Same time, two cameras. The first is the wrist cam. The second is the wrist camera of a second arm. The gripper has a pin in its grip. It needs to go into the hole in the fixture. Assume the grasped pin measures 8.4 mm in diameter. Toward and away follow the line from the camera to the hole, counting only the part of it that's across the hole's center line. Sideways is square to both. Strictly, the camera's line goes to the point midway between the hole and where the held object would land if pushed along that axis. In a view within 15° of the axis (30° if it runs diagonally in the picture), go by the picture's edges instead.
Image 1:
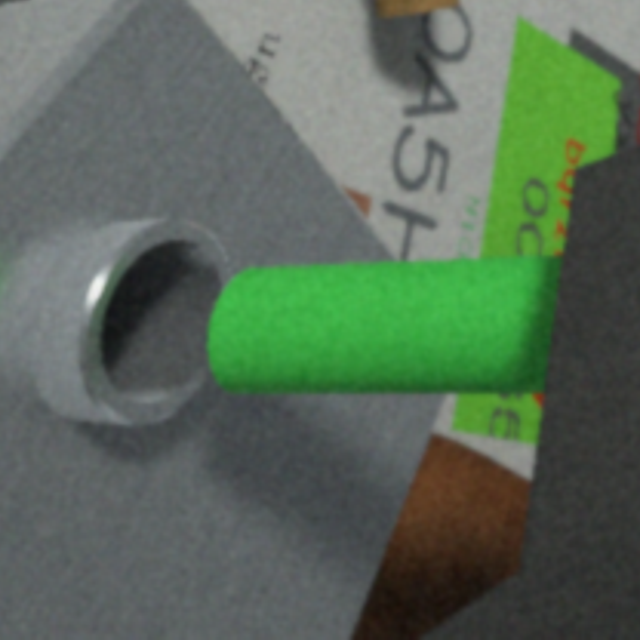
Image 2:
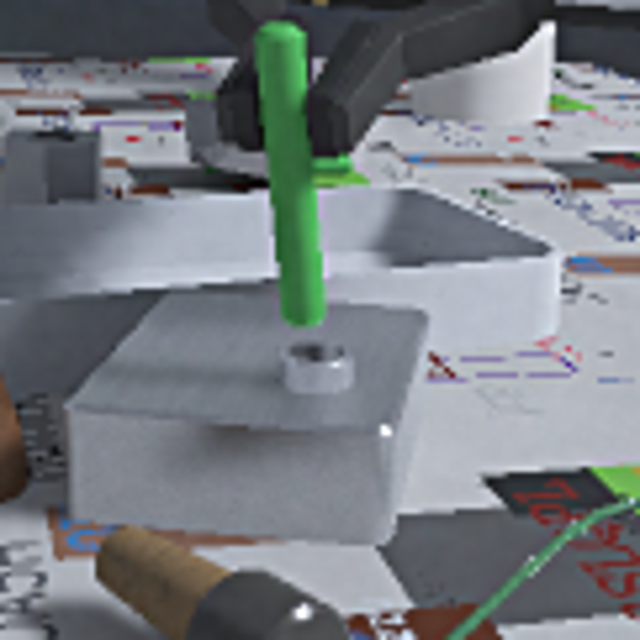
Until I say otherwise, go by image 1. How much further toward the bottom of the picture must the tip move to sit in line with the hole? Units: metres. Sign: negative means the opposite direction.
-0.0006
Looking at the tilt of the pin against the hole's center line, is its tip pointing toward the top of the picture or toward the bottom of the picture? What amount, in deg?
down, 2°
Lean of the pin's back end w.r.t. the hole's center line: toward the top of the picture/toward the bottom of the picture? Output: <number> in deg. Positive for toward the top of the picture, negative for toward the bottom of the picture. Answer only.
2
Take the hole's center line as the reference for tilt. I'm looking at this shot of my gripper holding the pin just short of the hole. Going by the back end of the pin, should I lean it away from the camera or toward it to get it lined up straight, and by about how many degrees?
Toward the camera, 8°
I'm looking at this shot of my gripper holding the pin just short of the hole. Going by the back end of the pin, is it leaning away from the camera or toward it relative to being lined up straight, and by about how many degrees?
Away from the camera, 8°
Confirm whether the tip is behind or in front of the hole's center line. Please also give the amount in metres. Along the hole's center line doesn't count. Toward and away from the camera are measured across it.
behind, 0.0020 m
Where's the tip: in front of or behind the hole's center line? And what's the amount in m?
behind, 0.0020 m
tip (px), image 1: x=231, y=329
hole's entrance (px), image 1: x=164, y=318
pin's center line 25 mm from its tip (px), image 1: x=519, y=323
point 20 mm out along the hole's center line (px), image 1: x=355, y=322
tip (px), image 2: x=304, y=323
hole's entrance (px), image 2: x=314, y=351
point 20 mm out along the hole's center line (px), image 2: x=318, y=248
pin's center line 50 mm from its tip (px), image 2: x=280, y=57
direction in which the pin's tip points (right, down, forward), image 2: [0.06, 0.92, 0.39]
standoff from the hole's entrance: 0.0055 m
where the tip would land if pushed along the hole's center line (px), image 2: x=303, y=351
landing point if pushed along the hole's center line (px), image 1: x=183, y=328
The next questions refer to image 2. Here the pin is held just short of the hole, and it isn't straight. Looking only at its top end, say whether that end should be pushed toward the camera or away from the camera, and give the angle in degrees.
Away from the camera, 5°
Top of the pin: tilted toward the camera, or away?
Toward
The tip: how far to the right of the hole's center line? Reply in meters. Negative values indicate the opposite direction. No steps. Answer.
-0.0021
